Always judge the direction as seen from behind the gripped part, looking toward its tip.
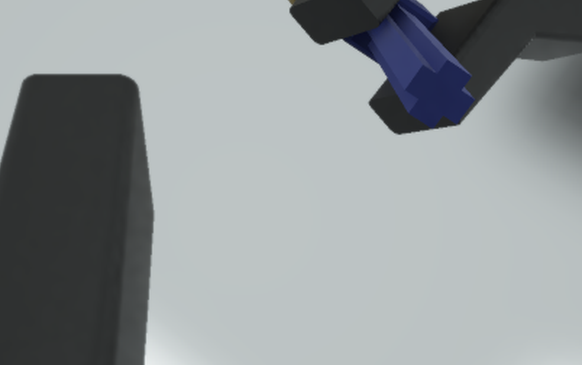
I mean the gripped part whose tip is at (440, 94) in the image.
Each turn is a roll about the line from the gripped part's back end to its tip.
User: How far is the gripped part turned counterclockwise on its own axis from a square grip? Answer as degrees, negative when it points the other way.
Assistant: -16
